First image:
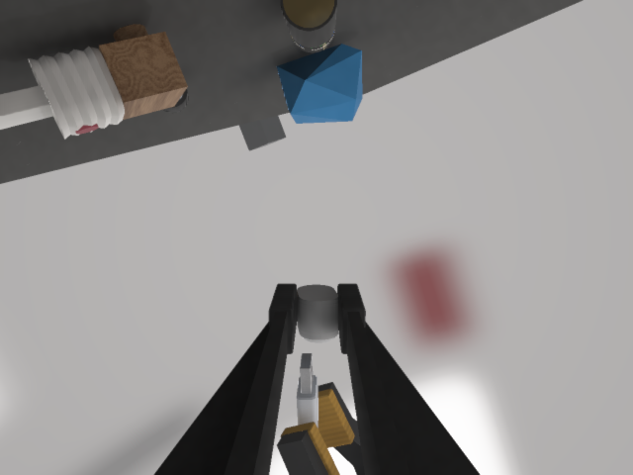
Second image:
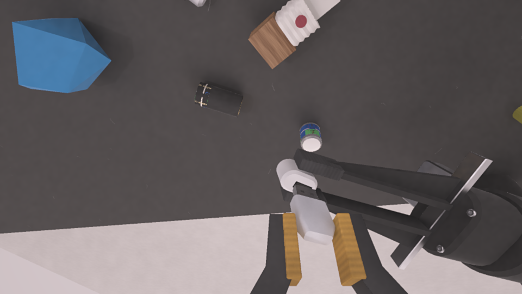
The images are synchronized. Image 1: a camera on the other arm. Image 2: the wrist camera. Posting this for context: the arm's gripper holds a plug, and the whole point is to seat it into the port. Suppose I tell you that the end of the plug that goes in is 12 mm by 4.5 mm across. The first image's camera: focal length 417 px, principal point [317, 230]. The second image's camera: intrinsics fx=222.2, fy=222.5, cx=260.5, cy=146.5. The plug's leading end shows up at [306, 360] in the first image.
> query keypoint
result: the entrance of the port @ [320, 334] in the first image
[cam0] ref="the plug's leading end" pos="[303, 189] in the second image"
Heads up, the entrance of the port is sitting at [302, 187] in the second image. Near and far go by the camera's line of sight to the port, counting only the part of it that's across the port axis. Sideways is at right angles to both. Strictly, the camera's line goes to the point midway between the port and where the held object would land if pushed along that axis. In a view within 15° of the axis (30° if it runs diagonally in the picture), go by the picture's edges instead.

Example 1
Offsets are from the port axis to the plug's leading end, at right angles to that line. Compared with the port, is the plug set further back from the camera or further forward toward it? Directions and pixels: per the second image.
Further forward
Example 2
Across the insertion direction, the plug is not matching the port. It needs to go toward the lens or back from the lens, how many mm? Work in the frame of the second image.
Back from the lens, 8.7 mm.
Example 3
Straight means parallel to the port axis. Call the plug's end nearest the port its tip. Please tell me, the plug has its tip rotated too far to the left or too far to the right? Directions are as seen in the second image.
Too far to the right.
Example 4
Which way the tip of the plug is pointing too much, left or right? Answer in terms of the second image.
It points too much to the right.
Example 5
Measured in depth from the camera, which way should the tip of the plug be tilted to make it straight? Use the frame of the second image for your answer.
Toward the camera
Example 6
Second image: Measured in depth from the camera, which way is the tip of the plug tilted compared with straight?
Away from the camera
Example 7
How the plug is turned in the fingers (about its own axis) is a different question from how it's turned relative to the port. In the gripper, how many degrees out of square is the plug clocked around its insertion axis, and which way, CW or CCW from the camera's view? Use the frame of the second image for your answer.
17° CW
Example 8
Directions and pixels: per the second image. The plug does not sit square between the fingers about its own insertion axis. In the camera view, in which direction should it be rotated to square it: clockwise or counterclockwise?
Counterclockwise
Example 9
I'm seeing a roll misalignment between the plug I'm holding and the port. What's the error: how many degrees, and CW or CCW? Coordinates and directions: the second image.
10° CCW
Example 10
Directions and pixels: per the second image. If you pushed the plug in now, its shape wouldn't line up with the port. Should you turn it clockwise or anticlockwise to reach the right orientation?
Turn it clockwise.
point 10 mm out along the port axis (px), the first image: [320, 358]
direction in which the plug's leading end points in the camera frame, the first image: [-0.04, -0.97, -0.22]
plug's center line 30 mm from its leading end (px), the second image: [315, 229]
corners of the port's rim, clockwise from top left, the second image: [296, 181], [312, 187], [308, 193], [292, 187]
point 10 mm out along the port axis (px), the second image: [307, 197]
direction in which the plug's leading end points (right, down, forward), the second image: [0.00, -0.41, 0.91]
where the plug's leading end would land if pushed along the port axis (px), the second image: [297, 177]
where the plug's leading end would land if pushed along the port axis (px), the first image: [305, 329]
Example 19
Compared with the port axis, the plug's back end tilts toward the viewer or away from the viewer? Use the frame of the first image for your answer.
away
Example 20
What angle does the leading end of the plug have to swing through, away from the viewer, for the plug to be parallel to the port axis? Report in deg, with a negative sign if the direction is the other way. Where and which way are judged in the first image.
6
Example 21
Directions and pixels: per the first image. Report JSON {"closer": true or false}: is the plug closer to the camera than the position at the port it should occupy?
{"closer": false}
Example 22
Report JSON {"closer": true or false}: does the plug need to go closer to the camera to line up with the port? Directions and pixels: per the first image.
{"closer": true}
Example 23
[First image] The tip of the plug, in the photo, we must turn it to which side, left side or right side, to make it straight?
right
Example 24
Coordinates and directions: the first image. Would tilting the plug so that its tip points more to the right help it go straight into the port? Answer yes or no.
yes
